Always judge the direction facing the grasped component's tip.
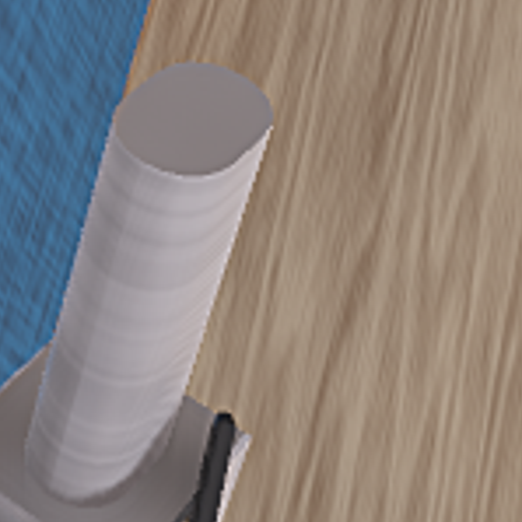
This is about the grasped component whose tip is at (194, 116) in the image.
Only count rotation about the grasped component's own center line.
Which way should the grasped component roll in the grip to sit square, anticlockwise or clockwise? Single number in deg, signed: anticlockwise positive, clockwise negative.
24
